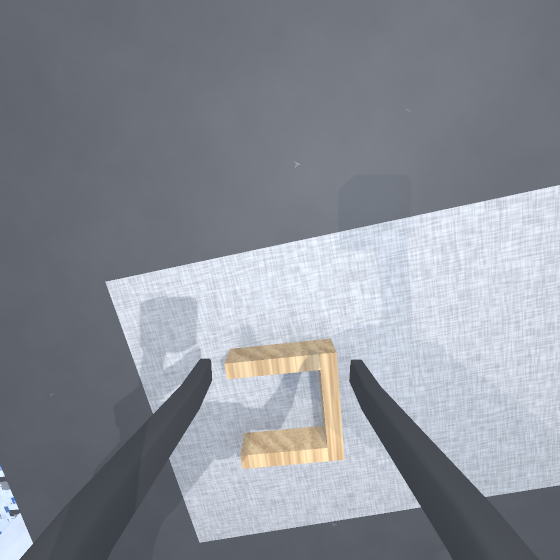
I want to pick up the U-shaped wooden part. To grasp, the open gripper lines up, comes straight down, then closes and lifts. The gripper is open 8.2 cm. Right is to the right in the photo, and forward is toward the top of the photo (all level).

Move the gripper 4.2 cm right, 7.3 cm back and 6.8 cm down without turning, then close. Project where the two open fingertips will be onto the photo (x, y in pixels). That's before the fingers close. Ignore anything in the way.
[281, 403] and [373, 403]

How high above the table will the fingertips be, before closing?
1.5 cm

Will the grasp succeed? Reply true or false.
true
